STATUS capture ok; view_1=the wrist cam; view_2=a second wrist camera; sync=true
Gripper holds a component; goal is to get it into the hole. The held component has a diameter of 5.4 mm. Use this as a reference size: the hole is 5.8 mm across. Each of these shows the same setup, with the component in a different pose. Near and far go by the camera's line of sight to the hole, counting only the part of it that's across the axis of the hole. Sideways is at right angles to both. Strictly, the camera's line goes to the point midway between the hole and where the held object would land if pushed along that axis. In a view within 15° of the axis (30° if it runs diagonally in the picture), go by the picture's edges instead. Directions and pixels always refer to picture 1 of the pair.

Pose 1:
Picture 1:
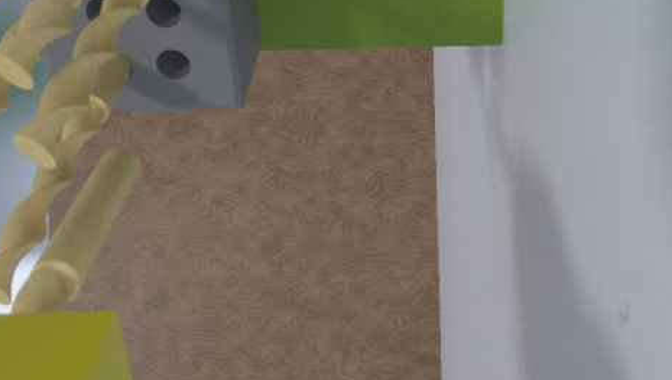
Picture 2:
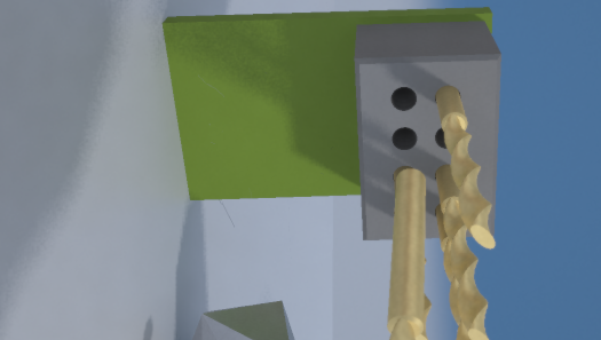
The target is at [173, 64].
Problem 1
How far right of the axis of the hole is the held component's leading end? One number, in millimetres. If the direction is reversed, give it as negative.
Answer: -1.0
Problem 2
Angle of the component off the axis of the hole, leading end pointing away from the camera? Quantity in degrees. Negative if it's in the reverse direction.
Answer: 12

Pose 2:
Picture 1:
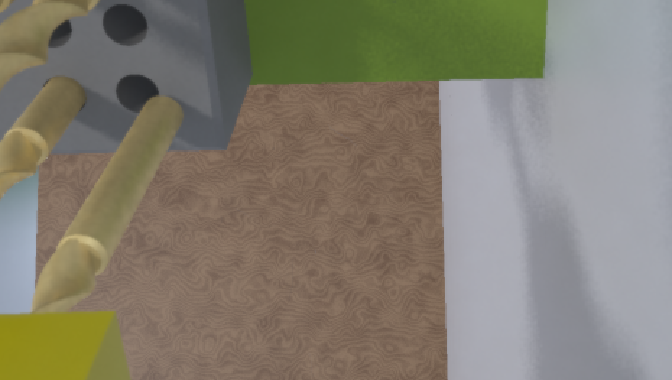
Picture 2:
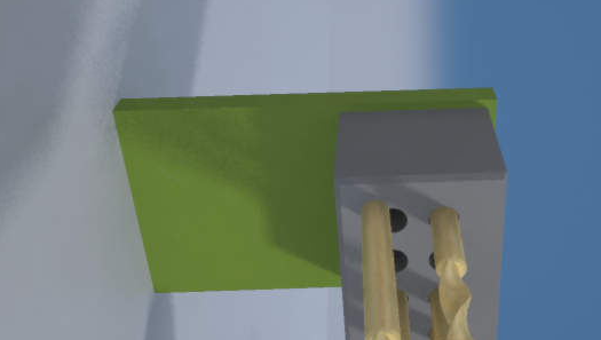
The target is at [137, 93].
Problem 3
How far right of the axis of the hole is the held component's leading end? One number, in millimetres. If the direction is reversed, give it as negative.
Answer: 4.2
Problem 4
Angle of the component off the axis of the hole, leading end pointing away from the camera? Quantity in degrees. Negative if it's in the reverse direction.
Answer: -1
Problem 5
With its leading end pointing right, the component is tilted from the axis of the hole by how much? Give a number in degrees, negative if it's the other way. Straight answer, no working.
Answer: 1

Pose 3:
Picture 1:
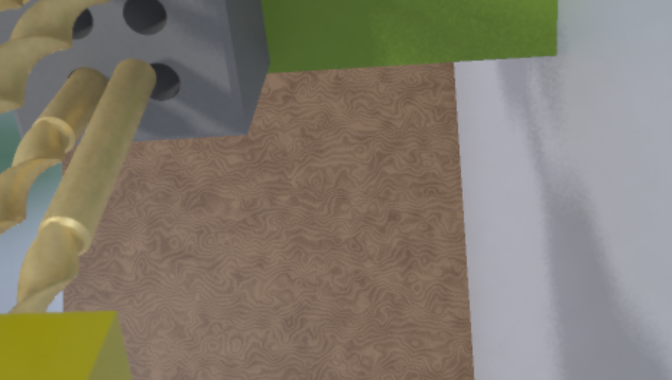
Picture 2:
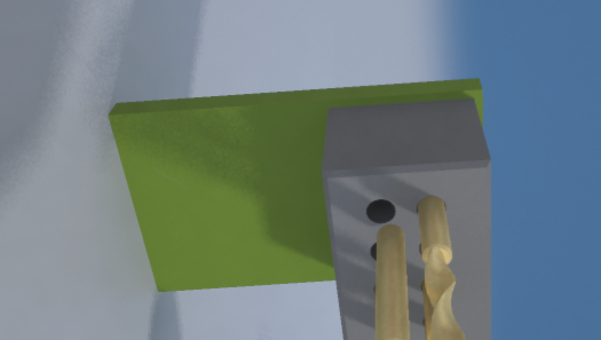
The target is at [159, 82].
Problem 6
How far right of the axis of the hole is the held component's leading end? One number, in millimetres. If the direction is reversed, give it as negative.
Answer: -3.1
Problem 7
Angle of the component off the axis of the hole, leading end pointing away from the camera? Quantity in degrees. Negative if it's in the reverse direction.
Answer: -4
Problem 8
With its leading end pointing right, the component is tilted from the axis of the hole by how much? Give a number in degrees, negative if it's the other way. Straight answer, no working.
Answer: -4

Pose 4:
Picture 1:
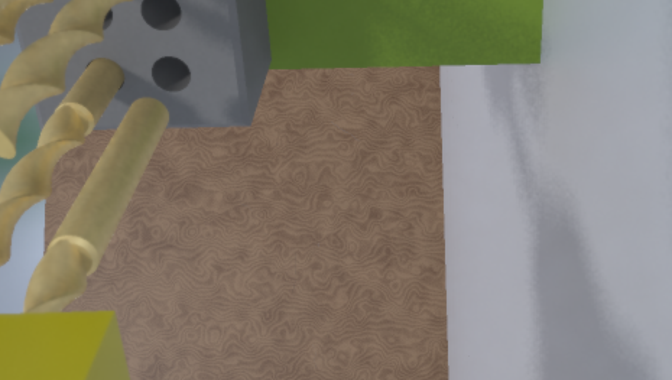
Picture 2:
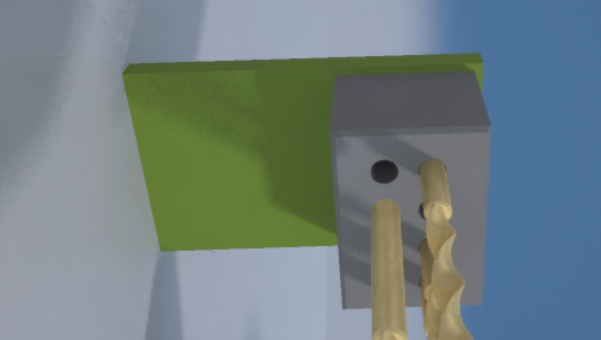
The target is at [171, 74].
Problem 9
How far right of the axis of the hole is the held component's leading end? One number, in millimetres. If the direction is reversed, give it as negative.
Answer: 0.0
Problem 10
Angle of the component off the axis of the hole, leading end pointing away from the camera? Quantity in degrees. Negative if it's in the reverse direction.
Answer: 0
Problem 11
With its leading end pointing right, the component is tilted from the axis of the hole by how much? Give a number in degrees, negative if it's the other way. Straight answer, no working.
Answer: 0
